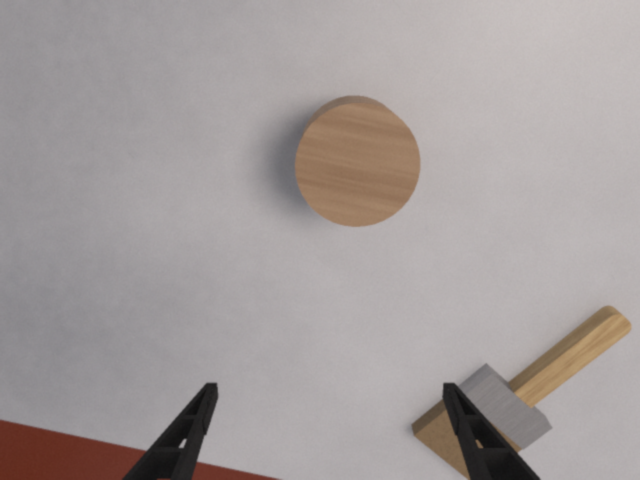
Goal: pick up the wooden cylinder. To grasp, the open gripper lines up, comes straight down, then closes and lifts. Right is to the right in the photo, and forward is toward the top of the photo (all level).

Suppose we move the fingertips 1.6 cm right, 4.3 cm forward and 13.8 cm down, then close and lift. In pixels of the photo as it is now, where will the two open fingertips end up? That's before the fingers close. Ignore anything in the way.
[290, 177] and [426, 176]

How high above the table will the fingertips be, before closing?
1.8 cm

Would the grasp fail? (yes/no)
no
